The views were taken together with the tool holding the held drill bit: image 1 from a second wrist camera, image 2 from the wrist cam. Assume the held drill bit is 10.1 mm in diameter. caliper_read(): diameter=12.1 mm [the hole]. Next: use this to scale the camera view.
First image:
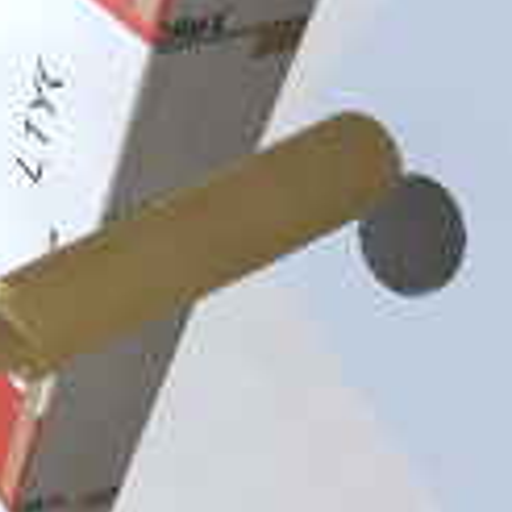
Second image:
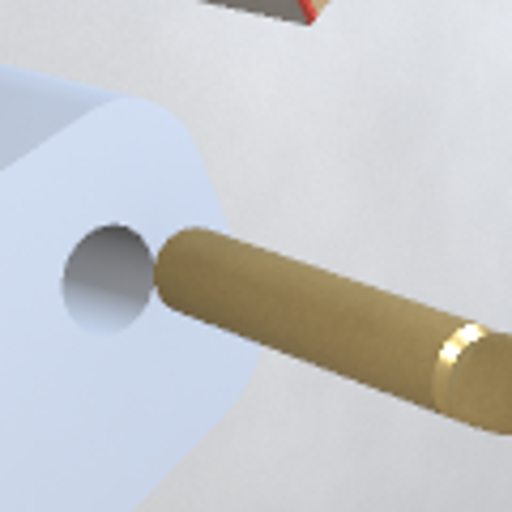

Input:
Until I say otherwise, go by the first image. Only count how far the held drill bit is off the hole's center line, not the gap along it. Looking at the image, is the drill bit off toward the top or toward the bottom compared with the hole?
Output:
It's off toward the top of the image.
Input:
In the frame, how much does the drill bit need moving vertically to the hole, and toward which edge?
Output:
8.4 mm, toward the bottom edge
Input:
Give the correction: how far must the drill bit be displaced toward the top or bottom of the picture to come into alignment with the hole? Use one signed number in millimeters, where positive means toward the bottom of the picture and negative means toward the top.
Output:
+8.4 mm
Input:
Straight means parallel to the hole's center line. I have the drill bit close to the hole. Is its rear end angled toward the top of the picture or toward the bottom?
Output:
Bottom
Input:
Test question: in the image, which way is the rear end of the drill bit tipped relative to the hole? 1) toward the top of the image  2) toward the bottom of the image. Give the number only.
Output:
2
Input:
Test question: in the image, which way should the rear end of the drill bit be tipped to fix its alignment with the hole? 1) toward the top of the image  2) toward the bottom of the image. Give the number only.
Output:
1
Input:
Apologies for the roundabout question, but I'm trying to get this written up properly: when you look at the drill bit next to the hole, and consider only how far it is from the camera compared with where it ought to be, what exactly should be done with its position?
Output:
Move it closer to the camera
